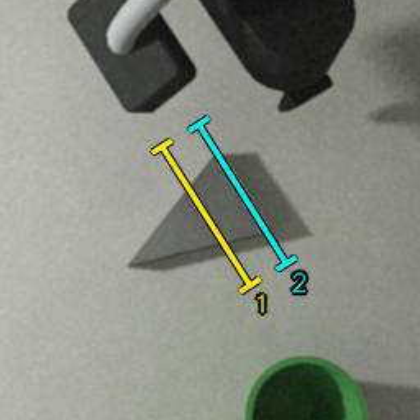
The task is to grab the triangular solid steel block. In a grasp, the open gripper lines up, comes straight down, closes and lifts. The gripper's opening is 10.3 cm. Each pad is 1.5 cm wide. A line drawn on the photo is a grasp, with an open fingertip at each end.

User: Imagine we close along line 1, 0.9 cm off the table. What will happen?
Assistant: It's held firmly, and lifts cleanly.
